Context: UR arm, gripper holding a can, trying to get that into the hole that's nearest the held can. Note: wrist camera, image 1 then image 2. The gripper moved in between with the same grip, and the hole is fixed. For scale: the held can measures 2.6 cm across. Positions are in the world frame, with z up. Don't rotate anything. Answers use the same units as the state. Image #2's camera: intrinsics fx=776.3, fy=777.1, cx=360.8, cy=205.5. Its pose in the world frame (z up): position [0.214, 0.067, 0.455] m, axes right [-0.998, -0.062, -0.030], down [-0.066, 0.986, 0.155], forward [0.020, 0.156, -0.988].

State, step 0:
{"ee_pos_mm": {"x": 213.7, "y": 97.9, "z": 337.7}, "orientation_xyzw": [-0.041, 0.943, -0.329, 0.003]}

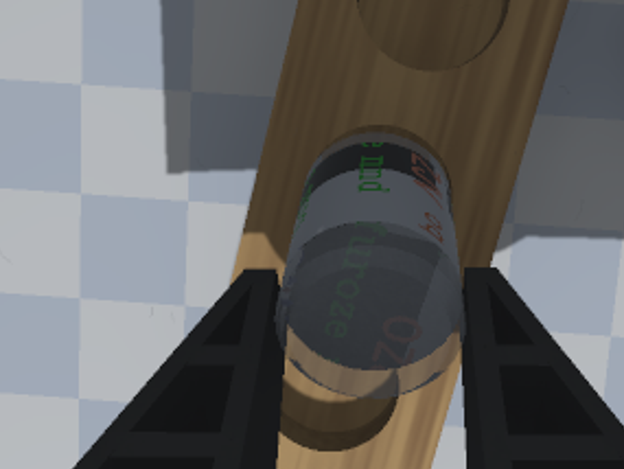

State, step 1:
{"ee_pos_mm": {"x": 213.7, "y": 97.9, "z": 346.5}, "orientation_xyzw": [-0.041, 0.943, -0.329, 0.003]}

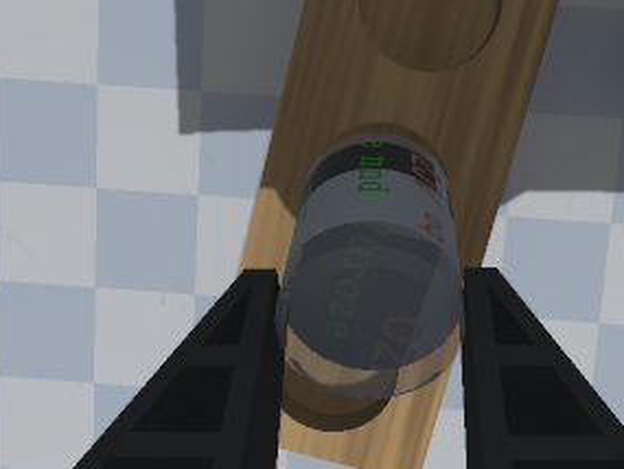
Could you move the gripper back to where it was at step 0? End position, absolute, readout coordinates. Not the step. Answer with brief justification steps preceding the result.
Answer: Now at {"x": 213.7, "y": 97.9, "z": 346.5}
Move by {"x": 0.0, "y": 0.0, "z": -8.8}
x: 213.7 + 0.0 = 213.7
y: 97.9 + 0.0 = 97.9
z: 346.5 - 8.8 = 337.7
=> {"x": 213.7, "y": 97.9, "z": 337.7}
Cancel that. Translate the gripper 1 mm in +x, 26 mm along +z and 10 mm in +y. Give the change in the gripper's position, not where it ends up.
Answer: {"x": 1.0, "y": 10.0, "z": 26.0}
